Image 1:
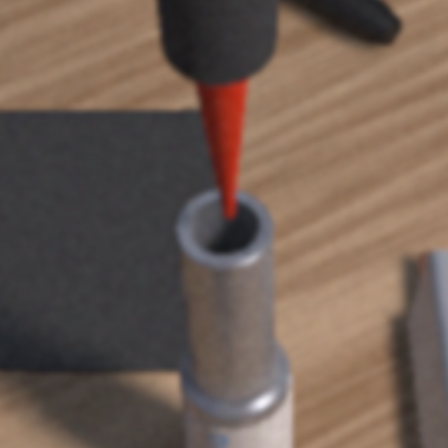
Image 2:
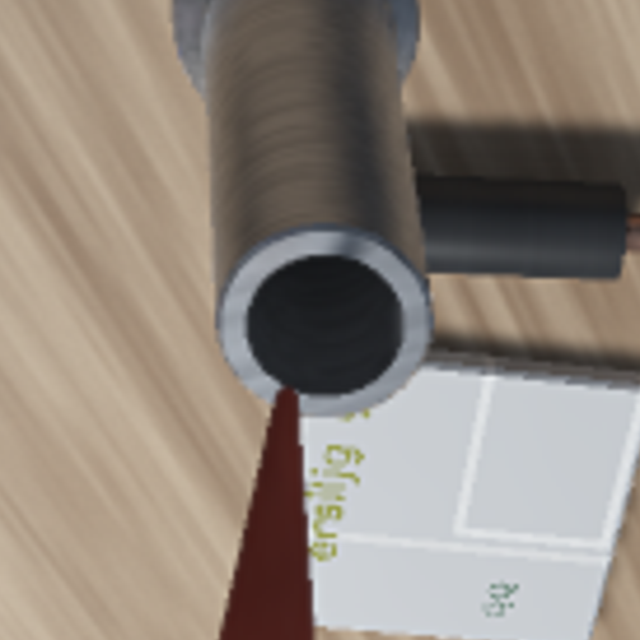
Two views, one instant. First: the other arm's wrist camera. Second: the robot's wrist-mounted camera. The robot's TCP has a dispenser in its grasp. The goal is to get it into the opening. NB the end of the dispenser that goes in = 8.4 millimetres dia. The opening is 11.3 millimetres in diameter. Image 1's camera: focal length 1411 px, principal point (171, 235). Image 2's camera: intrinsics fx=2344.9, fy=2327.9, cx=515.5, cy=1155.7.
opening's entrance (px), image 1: (224, 226)
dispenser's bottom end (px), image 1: (228, 213)
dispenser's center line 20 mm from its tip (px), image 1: (224, 138)
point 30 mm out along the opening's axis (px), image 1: (215, 100)
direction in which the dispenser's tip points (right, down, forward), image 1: [0.06, 0.51, 0.86]
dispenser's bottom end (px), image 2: (287, 397)
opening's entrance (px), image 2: (325, 327)
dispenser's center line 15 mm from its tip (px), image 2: (276, 531)
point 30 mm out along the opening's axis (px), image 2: (350, 592)
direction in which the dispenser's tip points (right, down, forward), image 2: [-0.02, -0.78, 0.62]
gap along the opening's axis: 7.5 mm
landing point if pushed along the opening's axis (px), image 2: (282, 337)
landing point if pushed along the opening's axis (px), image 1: (230, 242)

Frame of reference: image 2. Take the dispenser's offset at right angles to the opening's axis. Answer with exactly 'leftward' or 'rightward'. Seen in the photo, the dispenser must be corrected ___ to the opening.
rightward

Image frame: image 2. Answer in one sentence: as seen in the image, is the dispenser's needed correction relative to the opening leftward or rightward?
Its needed correction is rightward.

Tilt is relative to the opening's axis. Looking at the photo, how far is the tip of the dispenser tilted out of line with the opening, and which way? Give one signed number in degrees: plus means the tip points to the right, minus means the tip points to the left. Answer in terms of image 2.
5°

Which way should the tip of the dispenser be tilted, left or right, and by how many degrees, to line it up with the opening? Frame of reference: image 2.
Left, 5 degrees

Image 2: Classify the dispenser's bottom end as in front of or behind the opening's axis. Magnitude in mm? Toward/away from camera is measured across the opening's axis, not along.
0.6 mm behind
